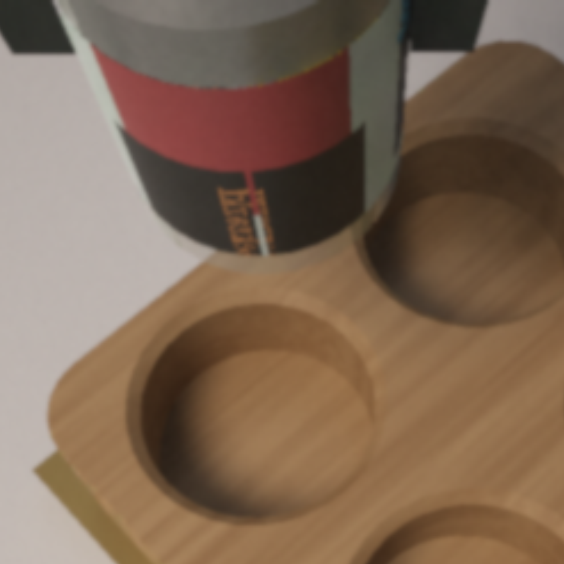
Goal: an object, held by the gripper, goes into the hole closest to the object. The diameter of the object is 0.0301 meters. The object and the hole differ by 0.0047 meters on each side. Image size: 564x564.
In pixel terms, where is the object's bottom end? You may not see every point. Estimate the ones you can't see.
(268, 158)
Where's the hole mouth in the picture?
(256, 401)
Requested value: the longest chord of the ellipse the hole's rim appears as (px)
238 px
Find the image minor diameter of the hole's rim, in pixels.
214 px
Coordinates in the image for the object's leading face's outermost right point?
(380, 136)
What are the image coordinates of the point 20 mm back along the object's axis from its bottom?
(247, 36)
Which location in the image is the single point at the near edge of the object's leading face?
(289, 262)
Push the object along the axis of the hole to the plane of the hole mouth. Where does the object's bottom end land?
(299, 376)
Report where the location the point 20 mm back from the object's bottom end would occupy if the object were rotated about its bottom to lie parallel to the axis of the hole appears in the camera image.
(247, 11)
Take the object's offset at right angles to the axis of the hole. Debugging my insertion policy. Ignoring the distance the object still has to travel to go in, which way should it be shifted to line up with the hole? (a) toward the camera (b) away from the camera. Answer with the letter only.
a
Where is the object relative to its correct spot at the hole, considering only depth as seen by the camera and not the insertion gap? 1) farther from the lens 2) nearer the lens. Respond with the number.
1
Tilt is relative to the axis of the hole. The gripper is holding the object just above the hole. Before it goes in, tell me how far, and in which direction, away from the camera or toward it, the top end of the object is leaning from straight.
8 degrees, toward the camera
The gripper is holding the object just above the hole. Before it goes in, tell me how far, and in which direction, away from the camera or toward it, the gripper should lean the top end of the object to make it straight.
8 degrees, away from the camera
